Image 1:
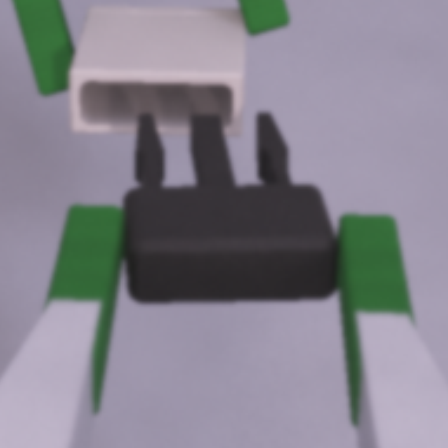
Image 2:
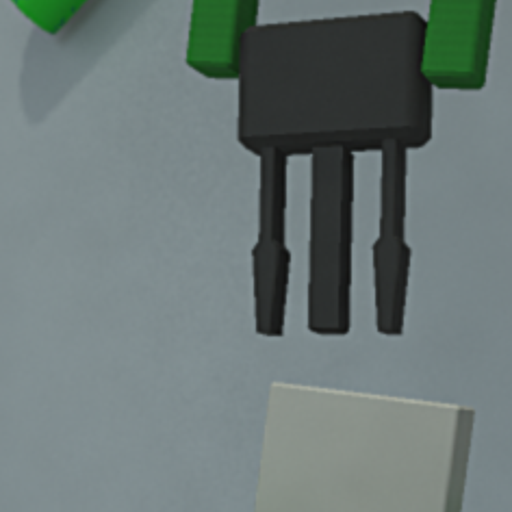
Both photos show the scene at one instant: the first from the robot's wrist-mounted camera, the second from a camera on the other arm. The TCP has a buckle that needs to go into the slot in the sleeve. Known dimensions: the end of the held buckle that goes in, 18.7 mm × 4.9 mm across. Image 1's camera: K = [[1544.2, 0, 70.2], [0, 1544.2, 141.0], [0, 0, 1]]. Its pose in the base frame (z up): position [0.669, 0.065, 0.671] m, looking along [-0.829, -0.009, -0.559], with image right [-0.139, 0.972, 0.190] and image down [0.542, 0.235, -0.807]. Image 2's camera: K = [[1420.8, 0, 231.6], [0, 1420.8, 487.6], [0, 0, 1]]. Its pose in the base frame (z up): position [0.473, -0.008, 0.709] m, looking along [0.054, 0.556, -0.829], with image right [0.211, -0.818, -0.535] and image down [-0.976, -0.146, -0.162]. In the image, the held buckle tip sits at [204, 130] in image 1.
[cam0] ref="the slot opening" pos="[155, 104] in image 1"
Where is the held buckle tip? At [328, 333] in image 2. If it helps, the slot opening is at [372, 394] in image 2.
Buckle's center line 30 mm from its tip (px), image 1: [228, 245]
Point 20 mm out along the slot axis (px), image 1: [146, 169]
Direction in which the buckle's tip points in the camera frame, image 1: [-0.01, -0.43, 0.90]
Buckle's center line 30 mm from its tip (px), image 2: [335, 81]
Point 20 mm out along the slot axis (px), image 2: [395, 223]
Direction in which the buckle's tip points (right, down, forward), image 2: [-0.02, 1.00, 0.02]
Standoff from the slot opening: 7 mm
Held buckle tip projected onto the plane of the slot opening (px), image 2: [321, 388]
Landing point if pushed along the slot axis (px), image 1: [205, 110]

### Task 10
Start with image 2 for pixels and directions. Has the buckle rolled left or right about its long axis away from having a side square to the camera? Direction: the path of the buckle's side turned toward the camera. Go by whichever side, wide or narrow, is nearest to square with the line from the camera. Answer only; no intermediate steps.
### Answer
Left

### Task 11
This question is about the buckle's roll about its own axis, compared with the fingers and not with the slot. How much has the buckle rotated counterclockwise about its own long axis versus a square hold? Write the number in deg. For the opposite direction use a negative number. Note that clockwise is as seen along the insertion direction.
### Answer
0

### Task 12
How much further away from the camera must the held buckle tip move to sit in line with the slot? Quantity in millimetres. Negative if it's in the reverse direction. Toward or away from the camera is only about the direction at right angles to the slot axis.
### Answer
-2

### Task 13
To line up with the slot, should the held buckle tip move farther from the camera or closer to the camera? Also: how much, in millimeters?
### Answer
Closer, 2 mm

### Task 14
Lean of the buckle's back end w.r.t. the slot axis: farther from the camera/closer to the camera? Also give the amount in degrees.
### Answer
Farther, 3°

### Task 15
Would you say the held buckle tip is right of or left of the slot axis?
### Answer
Left

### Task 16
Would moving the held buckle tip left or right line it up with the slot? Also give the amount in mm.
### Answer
Right, 6 mm
